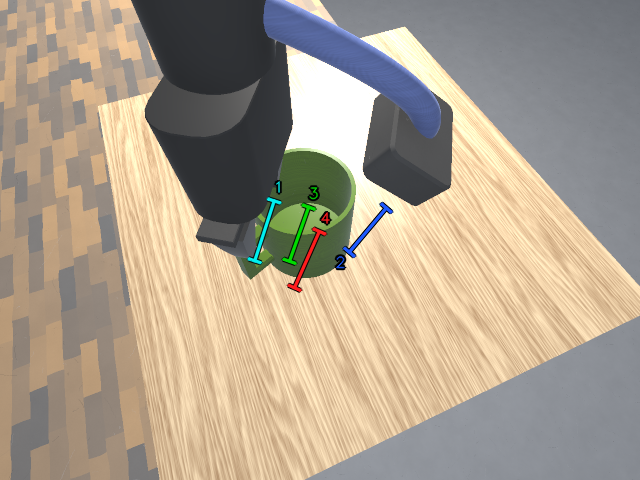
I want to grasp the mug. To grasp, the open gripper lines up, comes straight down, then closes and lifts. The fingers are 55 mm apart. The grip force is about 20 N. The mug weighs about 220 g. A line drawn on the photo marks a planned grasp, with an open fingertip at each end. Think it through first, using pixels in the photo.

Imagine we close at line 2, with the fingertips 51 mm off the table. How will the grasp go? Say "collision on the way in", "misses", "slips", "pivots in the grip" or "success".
Open fingertips: (349, 252) and (386, 208)
Way in: clear.
Between the pads: nothing. They close 9 mm to the side of it.
Answer: misses
